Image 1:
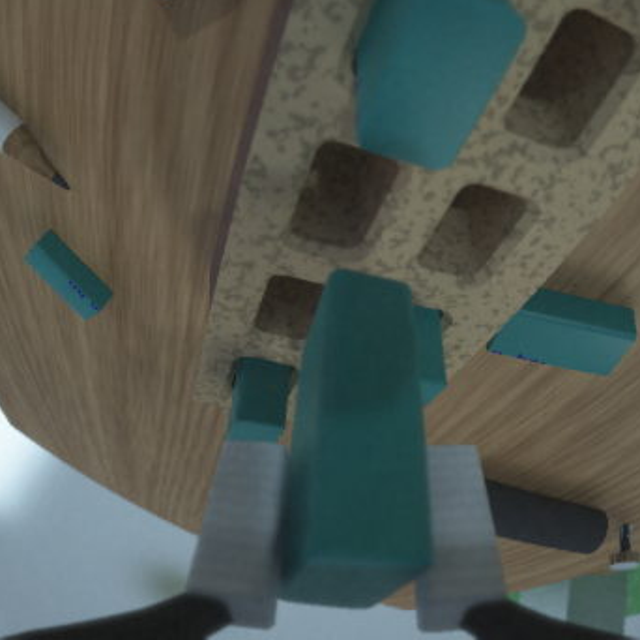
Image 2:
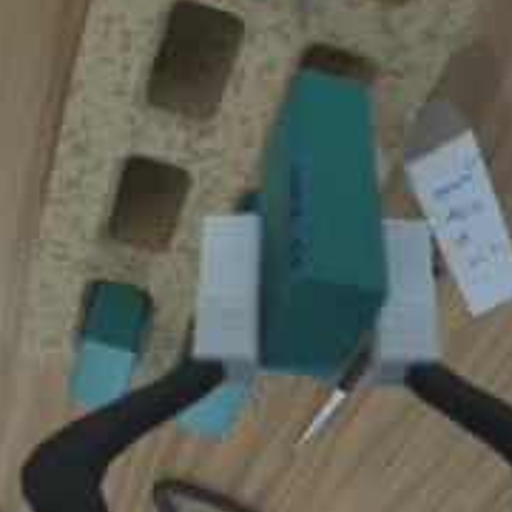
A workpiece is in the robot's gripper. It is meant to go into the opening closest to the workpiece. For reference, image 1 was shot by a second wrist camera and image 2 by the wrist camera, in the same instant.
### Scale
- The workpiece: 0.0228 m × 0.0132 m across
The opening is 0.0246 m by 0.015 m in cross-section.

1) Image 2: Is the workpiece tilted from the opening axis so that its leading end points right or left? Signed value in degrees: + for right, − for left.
0
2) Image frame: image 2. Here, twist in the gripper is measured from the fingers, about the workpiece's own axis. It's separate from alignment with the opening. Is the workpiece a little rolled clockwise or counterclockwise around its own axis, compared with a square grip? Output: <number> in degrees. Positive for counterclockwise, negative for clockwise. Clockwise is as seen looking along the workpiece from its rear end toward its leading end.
-15
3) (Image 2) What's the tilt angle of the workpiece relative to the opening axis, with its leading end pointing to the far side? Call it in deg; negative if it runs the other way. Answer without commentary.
-10
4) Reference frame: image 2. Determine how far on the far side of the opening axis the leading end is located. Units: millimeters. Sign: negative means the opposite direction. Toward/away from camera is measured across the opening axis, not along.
-7.5
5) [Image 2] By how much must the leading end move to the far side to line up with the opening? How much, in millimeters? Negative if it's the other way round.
7.5
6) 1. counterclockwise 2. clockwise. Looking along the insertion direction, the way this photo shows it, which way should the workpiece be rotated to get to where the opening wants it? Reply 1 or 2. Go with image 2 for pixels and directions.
2
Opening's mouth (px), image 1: [340, 207]
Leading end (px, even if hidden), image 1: [353, 323]
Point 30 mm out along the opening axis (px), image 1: [333, 352]
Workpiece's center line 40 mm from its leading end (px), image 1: [346, 563]
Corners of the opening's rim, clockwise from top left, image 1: [320, 143], [406, 168], [356, 259], [284, 241]
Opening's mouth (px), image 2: [322, 108]
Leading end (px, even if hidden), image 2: [312, 124]
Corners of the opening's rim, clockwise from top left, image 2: [309, 43], [382, 68], [334, 169], [266, 147]
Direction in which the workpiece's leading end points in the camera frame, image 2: [-0.02, -0.78, 0.63]
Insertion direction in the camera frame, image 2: [-0.02, -0.65, 0.76]
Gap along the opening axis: 20.0 mm
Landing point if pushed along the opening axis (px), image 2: [310, 75]
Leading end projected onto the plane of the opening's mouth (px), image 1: [355, 236]
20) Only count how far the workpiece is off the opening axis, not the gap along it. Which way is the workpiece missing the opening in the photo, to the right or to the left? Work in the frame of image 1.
It's missing it to the right.
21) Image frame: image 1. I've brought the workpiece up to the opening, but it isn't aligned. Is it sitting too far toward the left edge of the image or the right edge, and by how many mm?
The right edge, 2.8 mm
